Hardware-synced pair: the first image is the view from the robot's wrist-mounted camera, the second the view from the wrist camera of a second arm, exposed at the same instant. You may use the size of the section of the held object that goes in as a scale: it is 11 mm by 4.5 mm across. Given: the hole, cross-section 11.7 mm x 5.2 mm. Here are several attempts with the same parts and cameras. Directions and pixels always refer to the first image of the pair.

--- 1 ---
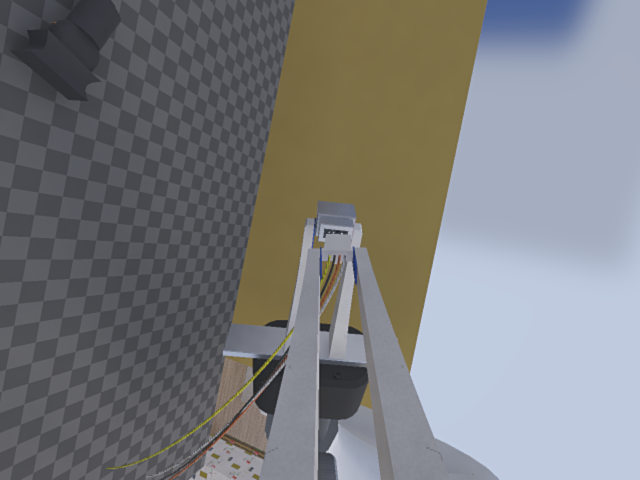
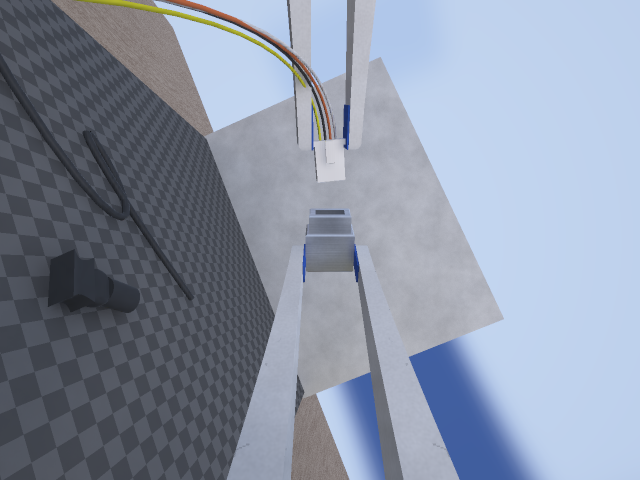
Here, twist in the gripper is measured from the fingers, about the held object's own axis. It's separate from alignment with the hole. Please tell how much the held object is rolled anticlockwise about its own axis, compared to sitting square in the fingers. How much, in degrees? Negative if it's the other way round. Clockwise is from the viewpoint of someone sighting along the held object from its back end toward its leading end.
0

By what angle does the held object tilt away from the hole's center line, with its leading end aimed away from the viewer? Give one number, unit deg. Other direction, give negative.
4

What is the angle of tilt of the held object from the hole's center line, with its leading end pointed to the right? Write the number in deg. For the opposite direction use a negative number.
4

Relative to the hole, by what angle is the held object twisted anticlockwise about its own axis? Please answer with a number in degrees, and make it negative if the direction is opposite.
8

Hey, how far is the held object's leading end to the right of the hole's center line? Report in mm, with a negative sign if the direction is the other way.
1.2

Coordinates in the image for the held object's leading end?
(338, 238)

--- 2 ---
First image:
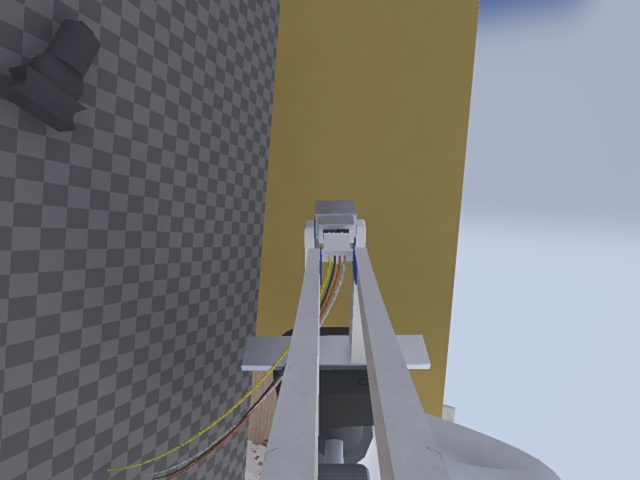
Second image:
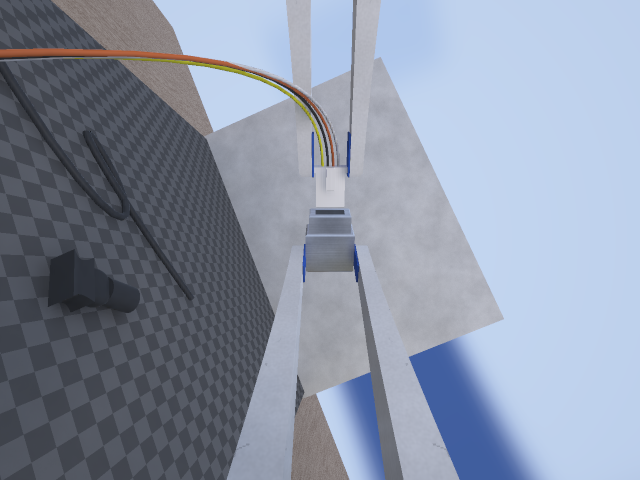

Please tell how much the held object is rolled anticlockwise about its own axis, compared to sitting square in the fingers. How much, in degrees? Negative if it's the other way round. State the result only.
0

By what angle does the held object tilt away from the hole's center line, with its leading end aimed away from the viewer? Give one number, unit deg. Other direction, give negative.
0

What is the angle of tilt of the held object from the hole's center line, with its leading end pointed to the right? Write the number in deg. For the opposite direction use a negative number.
0

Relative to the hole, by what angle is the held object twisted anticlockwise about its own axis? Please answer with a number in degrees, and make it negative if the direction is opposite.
0

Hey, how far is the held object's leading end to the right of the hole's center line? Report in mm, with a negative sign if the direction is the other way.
0.0

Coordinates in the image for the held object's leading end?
(336, 237)

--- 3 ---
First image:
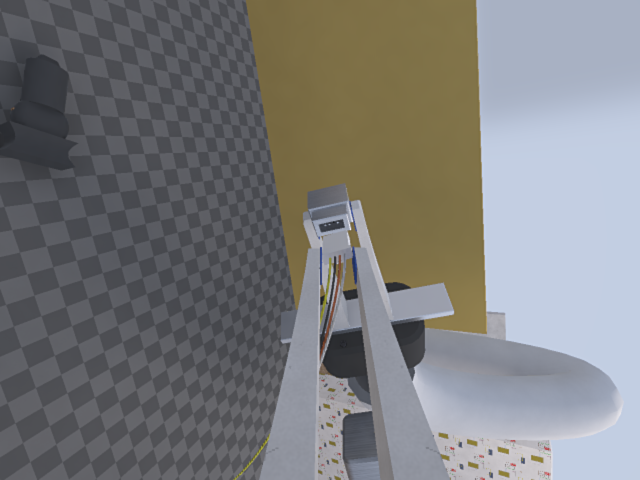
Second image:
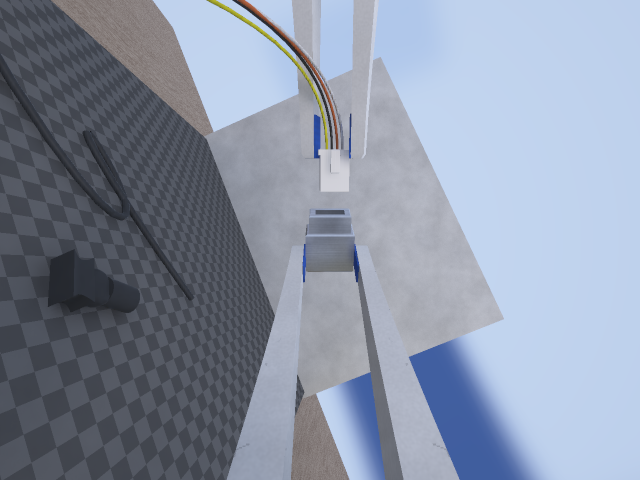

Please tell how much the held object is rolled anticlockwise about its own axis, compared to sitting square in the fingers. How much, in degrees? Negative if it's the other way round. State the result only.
17

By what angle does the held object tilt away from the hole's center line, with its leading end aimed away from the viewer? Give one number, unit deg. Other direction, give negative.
11

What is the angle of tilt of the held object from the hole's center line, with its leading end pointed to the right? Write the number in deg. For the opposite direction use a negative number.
1

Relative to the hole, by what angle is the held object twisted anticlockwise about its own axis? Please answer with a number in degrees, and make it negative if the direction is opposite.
4

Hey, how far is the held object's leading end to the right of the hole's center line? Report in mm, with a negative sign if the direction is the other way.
1.5

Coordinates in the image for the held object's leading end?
(336, 237)
